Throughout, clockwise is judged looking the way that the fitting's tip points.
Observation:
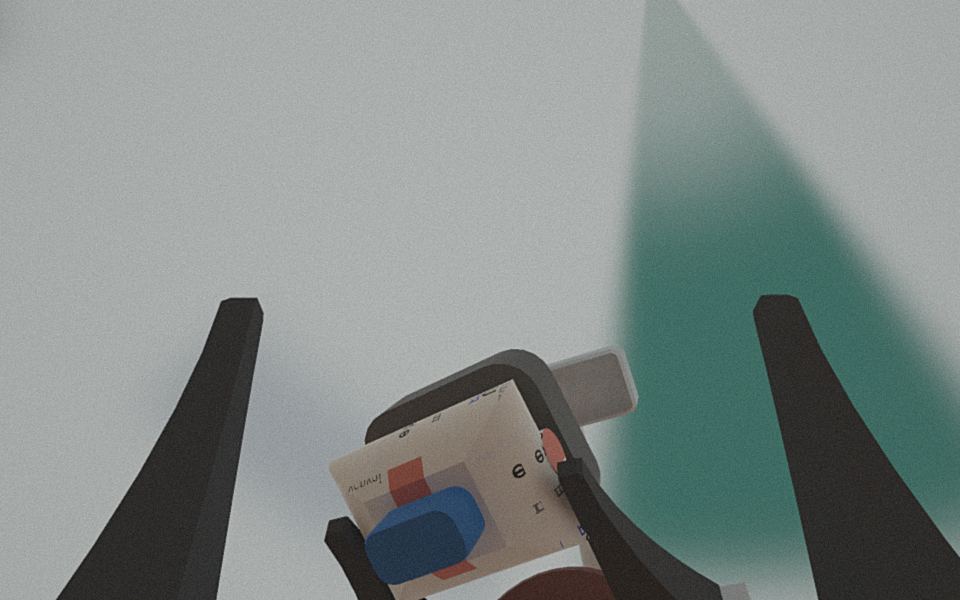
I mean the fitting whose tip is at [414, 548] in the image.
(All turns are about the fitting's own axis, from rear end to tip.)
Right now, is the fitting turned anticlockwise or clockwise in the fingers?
Clockwise
